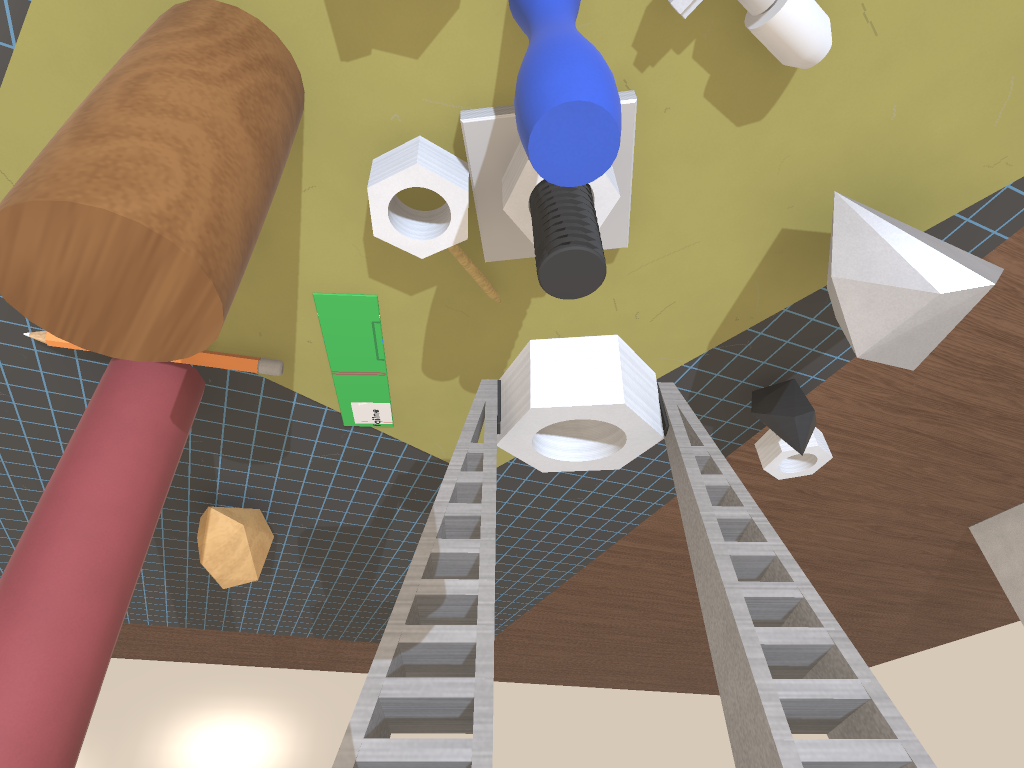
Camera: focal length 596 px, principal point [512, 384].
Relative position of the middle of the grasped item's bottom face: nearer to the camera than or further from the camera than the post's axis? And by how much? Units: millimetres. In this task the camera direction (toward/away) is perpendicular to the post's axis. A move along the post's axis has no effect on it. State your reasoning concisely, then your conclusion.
Leading end at [575, 376], post at [572, 275]
Gap along the axis ≈ 45.9 mm
Pushed straight on, it lands at [560, 270]
Its miss has a component of 7.3 px nearer to the camera
Scale that way ≈ 2.3 px/mm
Offset = 7.3 / 2.3 = 3.2 mm
Answer: nearer, 3.2 mm
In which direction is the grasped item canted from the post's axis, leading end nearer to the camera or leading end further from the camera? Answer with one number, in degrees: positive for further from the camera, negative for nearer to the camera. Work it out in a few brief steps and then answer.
Leading end at [575, 376]
20 mm back along its center line: [578, 440]
If it were straight, that would be at [583, 435]
The difference has a component of 4.8 px further from the camera
At about 2.09 px/mm, that's 4.8 / 2.09 = 2.3 mm
Its back end leans asin(2.3 / 20) = 7° that way, so its leading end points nearer to the camera
Answer: -7
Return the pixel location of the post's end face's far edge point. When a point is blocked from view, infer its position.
[575, 299]
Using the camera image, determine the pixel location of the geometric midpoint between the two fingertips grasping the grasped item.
[577, 386]
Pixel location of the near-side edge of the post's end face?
[568, 250]
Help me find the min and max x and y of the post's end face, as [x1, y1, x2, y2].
[540, 249, 604, 299]
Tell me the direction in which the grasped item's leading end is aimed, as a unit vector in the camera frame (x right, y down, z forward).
[0.01, -0.85, 0.53]
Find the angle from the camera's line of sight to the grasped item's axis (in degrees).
58°
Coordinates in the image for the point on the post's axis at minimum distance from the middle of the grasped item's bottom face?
[588, 381]
